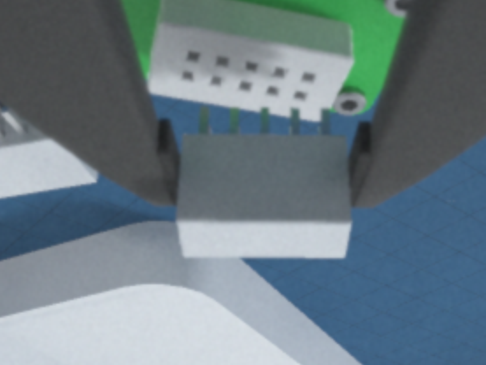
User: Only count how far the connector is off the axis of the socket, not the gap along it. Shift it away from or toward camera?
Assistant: Toward
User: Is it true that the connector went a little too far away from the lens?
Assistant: Yes
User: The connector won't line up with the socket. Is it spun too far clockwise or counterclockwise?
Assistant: It's spun 14° too far counterclockwise.
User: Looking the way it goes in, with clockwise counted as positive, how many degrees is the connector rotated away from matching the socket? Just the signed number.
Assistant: -14
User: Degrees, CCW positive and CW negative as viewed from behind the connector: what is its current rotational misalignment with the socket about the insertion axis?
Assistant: 14°
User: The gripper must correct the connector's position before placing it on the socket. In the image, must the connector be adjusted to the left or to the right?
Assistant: To the left
